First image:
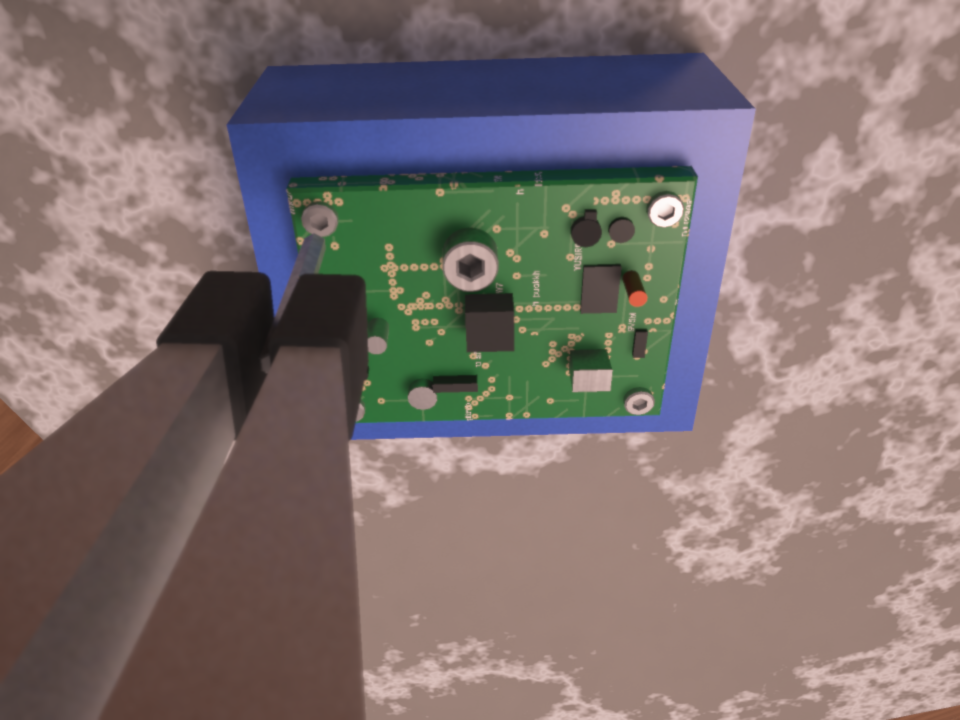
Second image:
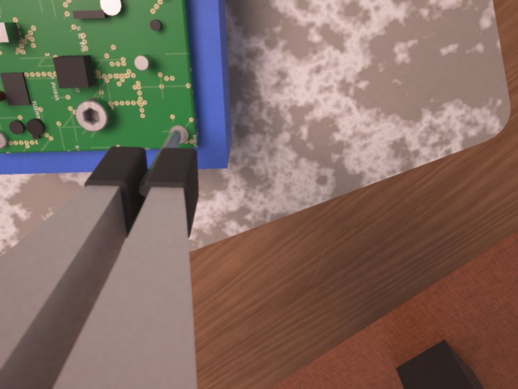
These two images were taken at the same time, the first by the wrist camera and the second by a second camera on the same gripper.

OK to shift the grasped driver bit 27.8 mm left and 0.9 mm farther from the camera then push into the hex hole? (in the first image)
Not yet. That move goes the wrong way. Swing the grasped driver bit's rear end 4° farther from the camera, pivoting on its tip. Twist it 4° counterclockwise, as seen from its rear end. Move the grasped driver bit 27.8 mm right and 0.9 mm farther from the camera. Then push it straight in.
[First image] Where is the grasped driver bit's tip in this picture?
(315, 243)
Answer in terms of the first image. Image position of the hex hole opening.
(470, 268)
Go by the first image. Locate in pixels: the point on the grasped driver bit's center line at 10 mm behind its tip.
(306, 268)
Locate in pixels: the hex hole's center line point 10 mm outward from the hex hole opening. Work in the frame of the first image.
(471, 297)
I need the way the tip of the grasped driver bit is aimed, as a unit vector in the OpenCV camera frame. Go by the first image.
[-0.03, -0.54, 0.84]
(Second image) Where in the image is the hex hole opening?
(91, 116)
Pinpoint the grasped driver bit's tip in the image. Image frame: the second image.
(175, 135)
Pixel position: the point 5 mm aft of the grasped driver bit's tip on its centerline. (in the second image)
(172, 140)
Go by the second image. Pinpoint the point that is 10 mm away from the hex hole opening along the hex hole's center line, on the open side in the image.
(79, 124)
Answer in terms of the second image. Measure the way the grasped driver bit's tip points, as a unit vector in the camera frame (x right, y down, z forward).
[0.02, -0.47, 0.88]
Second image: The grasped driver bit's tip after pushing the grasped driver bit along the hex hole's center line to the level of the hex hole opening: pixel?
(176, 134)
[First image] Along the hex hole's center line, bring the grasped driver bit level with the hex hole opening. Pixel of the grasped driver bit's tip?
(316, 239)
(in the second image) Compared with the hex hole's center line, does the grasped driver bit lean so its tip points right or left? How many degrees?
1° right
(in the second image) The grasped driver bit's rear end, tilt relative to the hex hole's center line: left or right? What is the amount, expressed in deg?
1° left
